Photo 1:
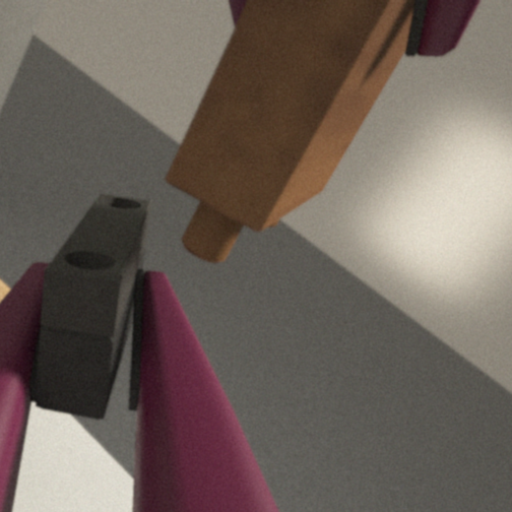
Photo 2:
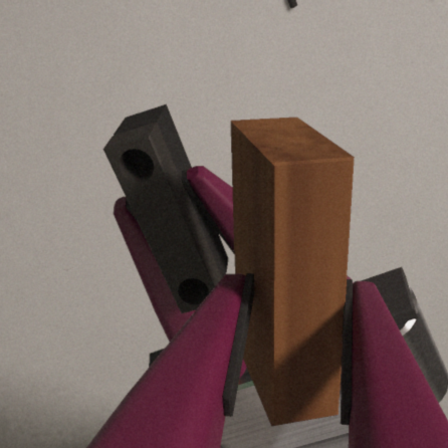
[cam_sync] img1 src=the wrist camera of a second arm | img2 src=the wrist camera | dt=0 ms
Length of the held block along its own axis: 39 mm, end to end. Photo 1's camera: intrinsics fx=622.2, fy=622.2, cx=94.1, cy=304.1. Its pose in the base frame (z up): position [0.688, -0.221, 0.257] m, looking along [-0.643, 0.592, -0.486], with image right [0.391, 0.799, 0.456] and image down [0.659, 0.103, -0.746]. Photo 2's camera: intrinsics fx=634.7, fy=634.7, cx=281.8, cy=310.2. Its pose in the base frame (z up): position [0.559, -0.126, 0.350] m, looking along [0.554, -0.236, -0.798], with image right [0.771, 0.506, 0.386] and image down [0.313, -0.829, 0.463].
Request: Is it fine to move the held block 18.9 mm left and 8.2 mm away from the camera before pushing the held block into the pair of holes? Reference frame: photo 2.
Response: No. Tilt the held block's back end 14.2 deg left and 8.7 deg away from the camera, pivoting on its leading end. Twist it 18.2 deg counterclockwise, as seen from its back end. Then make that move, and guide it straight in.
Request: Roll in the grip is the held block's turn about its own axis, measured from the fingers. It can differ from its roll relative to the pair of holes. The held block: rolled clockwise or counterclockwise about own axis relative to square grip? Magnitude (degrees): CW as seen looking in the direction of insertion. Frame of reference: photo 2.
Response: counterclockwise, 1.2 deg
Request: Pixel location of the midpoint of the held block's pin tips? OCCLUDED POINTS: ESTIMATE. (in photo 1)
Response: [233, 234]
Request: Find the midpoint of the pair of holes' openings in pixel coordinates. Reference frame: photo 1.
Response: [108, 227]
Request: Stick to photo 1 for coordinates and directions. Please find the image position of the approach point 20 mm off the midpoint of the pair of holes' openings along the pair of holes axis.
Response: [121, 104]
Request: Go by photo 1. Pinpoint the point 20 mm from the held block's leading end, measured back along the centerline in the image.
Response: [298, 113]
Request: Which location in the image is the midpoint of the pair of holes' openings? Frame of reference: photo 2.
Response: [166, 232]
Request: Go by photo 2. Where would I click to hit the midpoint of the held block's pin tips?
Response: [255, 225]
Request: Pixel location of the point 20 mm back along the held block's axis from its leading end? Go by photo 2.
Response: [279, 261]
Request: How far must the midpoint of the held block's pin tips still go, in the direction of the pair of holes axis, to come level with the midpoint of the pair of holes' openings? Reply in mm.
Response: 2.9 mm
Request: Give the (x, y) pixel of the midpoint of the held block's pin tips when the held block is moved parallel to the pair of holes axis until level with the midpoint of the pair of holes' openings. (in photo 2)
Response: [255, 219]
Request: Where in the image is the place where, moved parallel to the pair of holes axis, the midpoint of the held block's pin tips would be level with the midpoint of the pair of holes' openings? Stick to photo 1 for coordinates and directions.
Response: [230, 251]
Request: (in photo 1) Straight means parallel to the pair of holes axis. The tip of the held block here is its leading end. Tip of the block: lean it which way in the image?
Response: Right
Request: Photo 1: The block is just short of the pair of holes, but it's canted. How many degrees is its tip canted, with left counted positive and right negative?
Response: +16.6°
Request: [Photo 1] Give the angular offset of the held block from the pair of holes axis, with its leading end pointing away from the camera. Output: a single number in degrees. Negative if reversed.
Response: +0.7
